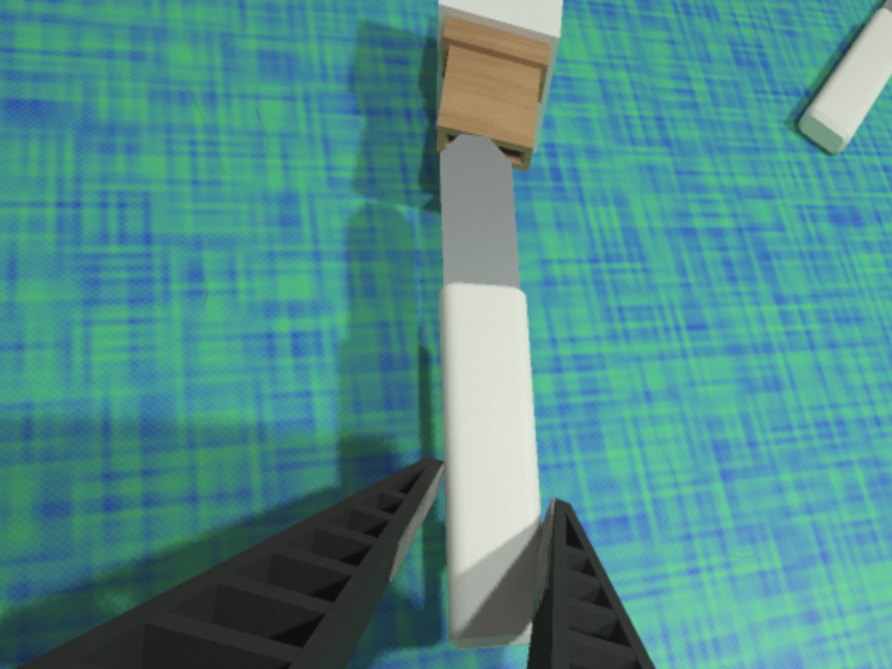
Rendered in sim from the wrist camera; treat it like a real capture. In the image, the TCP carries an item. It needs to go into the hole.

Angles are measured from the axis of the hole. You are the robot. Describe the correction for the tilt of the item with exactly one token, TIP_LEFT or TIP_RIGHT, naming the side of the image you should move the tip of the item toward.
TIP_RIGHT
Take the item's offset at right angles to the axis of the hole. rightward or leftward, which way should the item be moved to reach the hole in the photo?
rightward
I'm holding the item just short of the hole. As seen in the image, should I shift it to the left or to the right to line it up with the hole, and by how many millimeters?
To the right, 3.1 mm
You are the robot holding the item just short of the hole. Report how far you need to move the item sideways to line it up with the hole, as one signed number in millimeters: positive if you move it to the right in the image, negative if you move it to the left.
+3.1 mm
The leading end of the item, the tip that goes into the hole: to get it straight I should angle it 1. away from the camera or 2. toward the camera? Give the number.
1
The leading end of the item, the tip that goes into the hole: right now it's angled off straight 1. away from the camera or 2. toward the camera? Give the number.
2
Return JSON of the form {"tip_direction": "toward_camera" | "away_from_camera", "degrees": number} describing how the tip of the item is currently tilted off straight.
{"tip_direction": "toward_camera", "degrees": 1.6}
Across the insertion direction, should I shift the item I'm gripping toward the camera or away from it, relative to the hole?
I should shift it away from the camera.
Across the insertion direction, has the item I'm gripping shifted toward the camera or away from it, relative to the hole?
It has shifted toward the camera.
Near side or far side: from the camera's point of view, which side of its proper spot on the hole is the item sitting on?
Near side
